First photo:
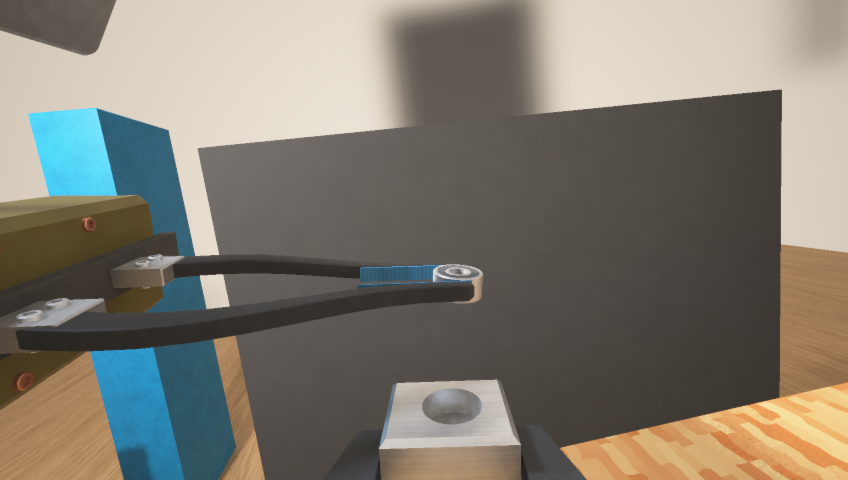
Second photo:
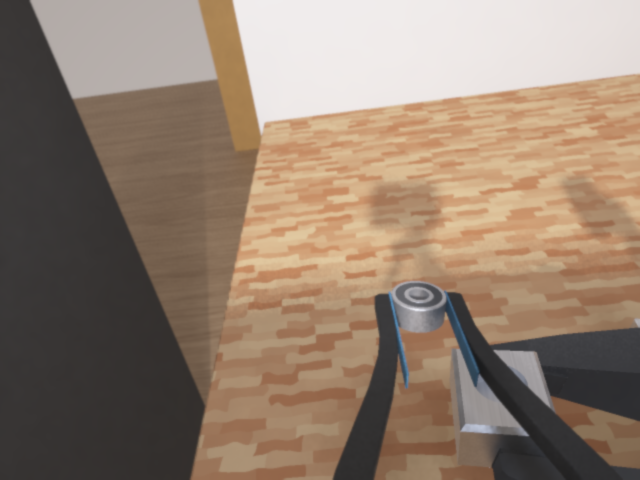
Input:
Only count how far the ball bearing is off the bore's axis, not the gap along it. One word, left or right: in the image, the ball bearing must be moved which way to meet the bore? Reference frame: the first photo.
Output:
left
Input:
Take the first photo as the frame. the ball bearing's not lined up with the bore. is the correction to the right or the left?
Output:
to the left
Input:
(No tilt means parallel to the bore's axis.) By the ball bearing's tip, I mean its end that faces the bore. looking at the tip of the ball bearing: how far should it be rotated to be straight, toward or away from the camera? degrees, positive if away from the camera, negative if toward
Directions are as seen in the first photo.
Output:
-3°
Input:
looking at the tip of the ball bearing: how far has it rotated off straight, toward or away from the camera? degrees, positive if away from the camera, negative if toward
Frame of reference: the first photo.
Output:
+3°
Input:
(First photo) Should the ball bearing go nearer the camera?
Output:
Yes
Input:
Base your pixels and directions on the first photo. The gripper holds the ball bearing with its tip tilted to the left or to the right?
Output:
The tip is tilted to the left.
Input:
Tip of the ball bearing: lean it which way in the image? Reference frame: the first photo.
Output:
Right
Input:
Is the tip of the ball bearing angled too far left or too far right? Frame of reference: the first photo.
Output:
Too far left
